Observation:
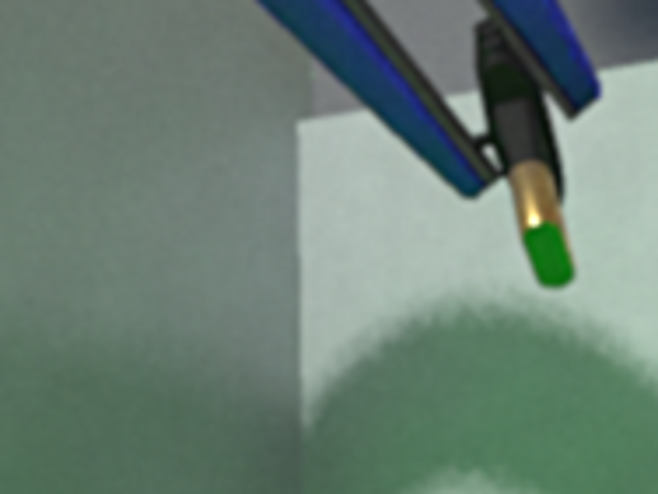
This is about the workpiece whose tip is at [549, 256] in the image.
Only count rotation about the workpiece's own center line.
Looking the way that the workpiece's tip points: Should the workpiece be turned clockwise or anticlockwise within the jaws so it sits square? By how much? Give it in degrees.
Clockwise, 26 deg
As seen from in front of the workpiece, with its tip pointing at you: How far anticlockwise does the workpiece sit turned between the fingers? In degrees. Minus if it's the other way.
-26
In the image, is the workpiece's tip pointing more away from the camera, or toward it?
Toward
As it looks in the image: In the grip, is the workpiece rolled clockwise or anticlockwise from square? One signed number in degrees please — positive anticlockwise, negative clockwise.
-26
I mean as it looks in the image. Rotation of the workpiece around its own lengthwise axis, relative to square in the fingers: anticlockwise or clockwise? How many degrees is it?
Clockwise, 26 deg
